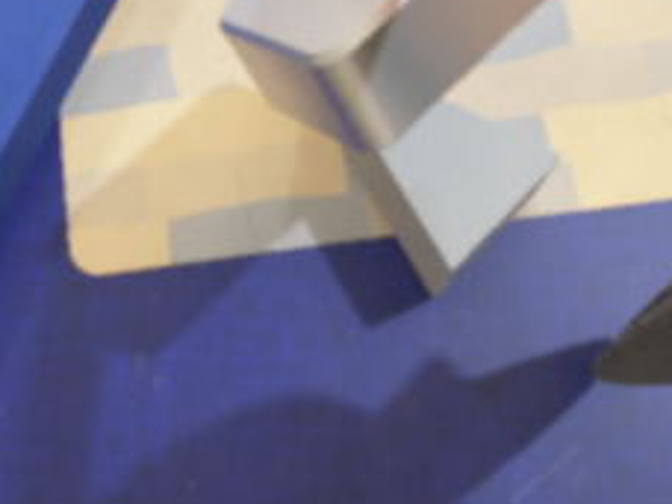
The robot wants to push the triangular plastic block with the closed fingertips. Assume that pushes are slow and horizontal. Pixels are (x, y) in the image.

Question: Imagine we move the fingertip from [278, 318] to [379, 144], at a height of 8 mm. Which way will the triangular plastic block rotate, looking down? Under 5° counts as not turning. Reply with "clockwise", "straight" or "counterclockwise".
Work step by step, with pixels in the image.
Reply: In the image, it goes mostly up.
The center of mass is at [430, 172]. Projected to the push's height, it's at [426, 182].
The push's line passes left of the center of mass.
Pushing up, left of the center of mass, turns it clockwise.
Answer: clockwise
